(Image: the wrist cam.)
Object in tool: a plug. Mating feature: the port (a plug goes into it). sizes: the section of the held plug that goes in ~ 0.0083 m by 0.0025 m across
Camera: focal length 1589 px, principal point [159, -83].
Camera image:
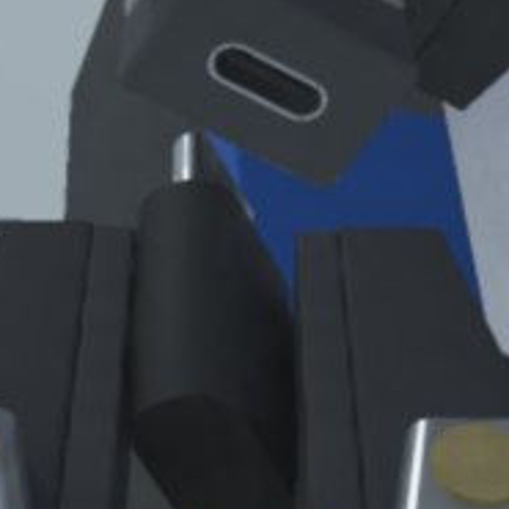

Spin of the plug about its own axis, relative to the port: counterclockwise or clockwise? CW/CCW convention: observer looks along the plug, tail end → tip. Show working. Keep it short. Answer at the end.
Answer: Across its tip, its midline runs from [196, 186] to [231, 173]
Matched to the port, that would run from [203, 193] to [224, 166]
So it's rolled about 34° clockwise
Answer: Clockwise

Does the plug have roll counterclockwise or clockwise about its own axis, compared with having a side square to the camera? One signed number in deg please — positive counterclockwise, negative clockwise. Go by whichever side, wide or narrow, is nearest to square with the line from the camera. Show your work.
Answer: Across its tip, its midline runs from [196, 186] to [231, 173]
Square to the camera, that would run from [194, 179] to [233, 180]
So it's rolled about 25° counterclockwise
Answer: 25

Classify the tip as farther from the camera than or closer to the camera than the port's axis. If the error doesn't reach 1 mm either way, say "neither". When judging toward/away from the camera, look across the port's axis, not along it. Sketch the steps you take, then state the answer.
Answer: Tip at [213, 179], port at [267, 81]
Gap along the axis ≈ 11.6 mm
Pushed straight in, it lands at [214, 79]
Its miss has a component of 2.9 px closer to the camera
Scale that way ≈ 11.77 px/mm
Offset = 2.9 / 11.77 = 0.2 mm
Answer: neither

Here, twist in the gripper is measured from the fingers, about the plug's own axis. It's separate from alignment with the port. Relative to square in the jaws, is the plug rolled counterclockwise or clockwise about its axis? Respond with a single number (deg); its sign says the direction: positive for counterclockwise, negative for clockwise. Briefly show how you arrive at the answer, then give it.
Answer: Across its tip, its midline runs from [196, 186] to [231, 173]
Square in the fingers, that would run from [194, 179] to [233, 180]
So it's rolled about 26° counterclockwise
Answer: 26

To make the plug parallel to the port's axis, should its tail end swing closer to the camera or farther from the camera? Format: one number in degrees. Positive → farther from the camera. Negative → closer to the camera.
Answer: -1

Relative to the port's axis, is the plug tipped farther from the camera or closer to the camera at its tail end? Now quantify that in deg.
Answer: 1 deg farther
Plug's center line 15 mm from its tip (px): [213, 346]
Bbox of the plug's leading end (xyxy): [175, 131, 251, 227]
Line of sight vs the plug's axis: 38 deg
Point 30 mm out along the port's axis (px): [281, 392]
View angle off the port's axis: 34 deg
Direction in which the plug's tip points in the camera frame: [0.03, -0.48, 0.88]
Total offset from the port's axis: 3.8 mm
